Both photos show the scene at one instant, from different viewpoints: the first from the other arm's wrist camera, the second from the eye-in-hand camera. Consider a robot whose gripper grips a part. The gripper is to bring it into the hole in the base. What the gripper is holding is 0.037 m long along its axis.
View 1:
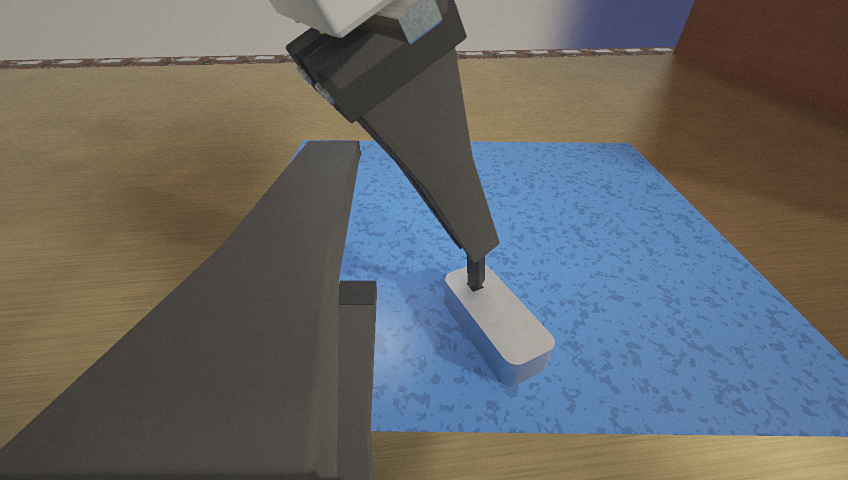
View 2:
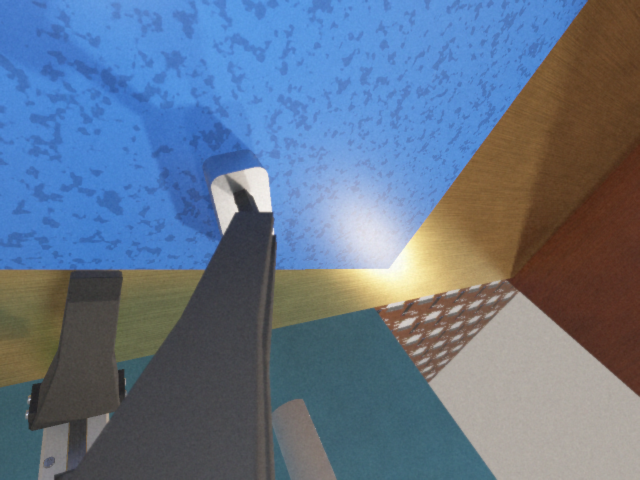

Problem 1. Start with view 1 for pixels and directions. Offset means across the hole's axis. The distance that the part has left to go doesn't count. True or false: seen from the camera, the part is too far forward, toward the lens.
False
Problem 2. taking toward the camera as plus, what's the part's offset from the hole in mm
-1.2 mm
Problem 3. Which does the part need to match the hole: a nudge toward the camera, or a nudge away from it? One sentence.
It needs a nudge toward the camera.
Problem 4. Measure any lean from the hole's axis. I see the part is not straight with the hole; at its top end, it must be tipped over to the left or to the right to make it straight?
It must be tipped to the right.
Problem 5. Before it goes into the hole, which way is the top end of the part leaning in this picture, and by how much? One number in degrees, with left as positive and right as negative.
6°
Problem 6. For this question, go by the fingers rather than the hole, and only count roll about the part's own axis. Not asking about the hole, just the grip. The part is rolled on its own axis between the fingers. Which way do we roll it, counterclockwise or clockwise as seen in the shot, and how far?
Clockwise, 31°
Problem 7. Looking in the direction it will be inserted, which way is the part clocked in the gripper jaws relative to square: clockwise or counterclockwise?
Counterclockwise
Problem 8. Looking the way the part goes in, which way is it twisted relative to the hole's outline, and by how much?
Counterclockwise, 31°
